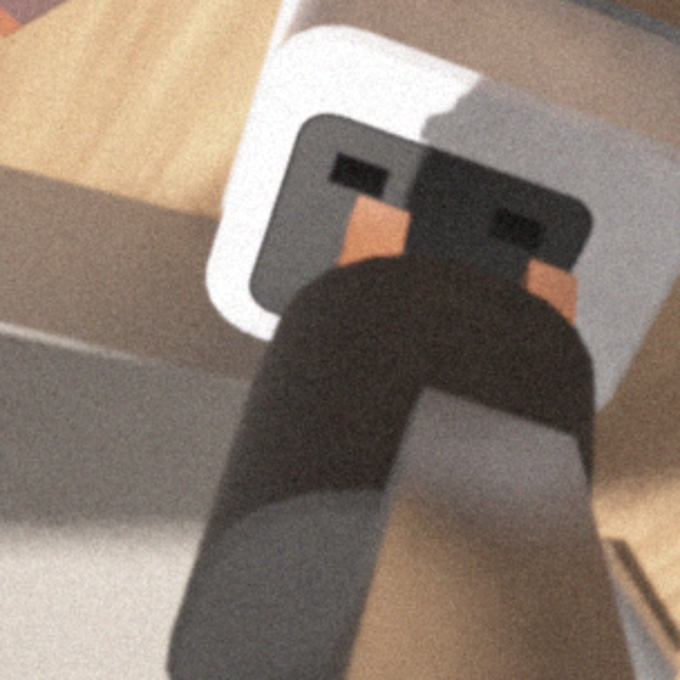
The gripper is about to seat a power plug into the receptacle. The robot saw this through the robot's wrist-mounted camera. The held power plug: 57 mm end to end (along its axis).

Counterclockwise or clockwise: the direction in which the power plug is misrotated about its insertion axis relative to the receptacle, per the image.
clockwise
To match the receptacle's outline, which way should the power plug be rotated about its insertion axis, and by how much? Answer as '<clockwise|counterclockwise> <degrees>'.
counterclockwise 2
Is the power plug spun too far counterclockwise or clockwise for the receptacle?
Clockwise
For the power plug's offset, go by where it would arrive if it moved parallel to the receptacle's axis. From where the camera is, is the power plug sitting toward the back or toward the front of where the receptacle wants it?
front
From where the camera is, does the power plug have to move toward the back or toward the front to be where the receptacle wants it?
back
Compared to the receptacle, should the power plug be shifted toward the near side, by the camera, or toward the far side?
Toward the far side, 5.6 mm.
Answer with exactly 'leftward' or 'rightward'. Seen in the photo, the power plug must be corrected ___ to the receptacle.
leftward
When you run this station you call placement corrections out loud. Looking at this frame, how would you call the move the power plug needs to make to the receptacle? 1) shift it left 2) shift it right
1
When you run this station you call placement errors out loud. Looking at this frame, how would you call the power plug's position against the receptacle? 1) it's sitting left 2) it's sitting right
2
